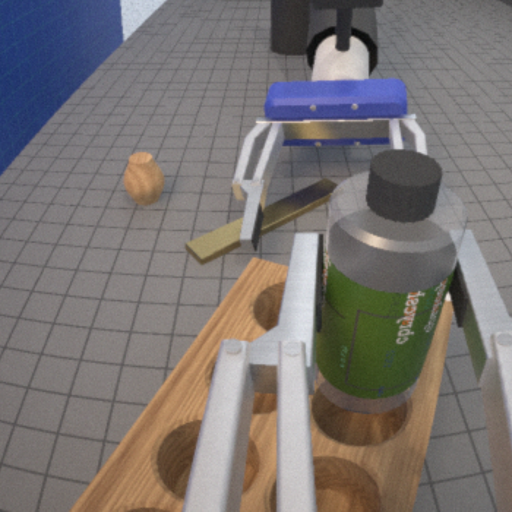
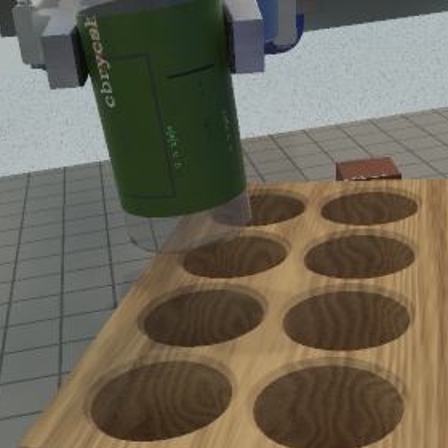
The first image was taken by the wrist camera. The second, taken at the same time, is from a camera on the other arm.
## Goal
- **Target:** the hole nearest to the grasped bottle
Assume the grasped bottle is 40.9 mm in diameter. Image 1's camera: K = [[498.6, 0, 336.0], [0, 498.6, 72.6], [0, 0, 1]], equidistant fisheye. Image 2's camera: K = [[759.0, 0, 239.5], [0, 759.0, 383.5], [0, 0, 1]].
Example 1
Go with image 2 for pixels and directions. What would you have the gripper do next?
Tilt the grasped bottle's top 2.5 degrees right, pivoting on its bottom. Shift the grasped bottle 3.5 mm towards the camera. Then slide it straight in.
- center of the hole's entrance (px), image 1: (359, 404)
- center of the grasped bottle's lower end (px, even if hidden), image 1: (365, 373)
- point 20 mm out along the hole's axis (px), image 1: (363, 379)
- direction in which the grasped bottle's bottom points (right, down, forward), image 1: [-0.08, 0.93, 0.35]
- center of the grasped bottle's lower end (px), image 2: (191, 230)
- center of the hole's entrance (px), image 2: (202, 312)
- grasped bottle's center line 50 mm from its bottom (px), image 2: (160, 70)
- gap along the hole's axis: 28.9 mm
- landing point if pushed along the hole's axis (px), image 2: (202, 307)
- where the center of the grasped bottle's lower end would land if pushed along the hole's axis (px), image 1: (360, 410)
